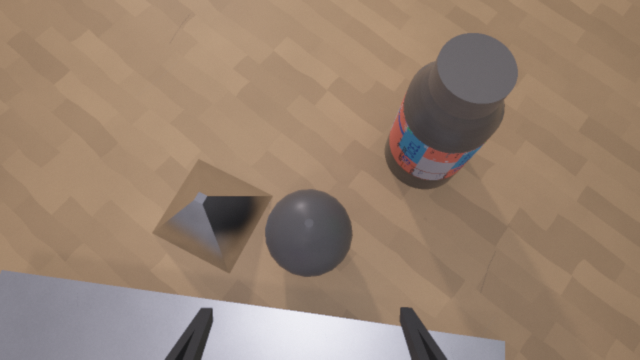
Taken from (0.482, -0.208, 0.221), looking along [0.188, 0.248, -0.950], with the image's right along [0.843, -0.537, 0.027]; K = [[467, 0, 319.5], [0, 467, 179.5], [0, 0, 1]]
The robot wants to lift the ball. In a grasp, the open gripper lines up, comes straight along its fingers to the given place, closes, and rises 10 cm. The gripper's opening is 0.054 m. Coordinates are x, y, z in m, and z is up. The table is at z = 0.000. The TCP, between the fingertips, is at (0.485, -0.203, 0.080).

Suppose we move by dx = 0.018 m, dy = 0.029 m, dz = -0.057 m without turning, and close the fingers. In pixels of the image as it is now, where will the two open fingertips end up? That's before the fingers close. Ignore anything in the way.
(244, 236) and (370, 236)

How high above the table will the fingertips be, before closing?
0.024 m

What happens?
It's held firmly, and lifts cleanly.

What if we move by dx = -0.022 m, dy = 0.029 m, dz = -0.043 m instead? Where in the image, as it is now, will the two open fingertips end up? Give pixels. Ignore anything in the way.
(147, 284) and (289, 284)

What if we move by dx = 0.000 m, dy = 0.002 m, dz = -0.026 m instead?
(224, 311) and (382, 311)
